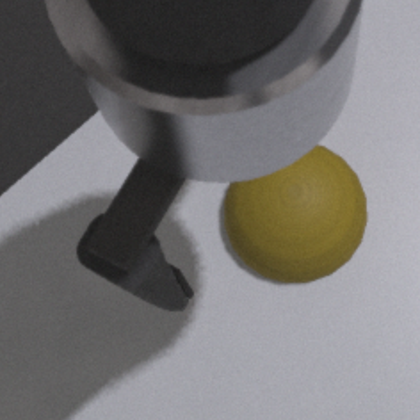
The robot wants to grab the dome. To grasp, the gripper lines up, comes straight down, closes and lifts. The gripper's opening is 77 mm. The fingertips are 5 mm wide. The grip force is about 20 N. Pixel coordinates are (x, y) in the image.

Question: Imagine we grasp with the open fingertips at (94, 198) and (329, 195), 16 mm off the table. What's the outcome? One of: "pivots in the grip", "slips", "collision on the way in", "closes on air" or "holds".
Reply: collision on the way in
